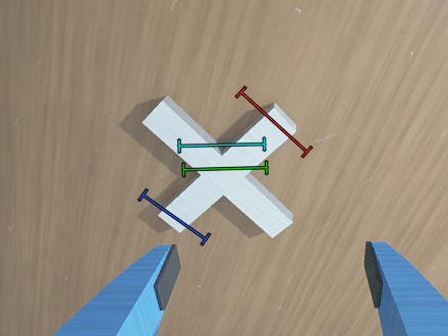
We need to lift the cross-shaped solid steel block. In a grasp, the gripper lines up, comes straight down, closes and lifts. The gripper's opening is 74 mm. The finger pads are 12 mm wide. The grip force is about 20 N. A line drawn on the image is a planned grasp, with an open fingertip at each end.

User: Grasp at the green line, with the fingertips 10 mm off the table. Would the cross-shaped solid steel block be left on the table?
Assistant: No.
